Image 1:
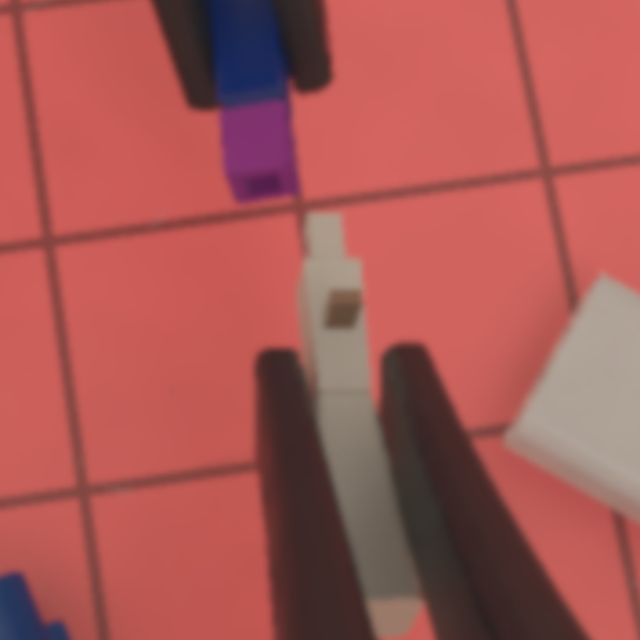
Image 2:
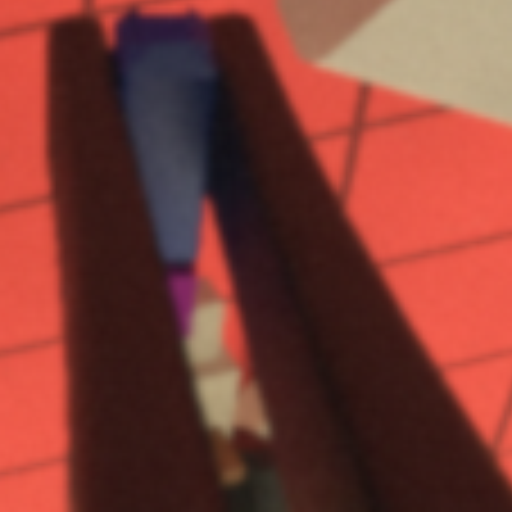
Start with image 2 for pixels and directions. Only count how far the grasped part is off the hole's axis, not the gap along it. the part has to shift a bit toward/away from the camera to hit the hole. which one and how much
toward, 5.8 mm
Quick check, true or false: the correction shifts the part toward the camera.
True
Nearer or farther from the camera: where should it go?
nearer
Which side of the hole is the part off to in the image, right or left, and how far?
Right, 4.5 mm
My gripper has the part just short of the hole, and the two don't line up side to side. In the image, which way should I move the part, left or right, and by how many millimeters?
Left, 4.5 mm
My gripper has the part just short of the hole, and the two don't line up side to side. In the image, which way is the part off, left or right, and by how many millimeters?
Right, 4.5 mm
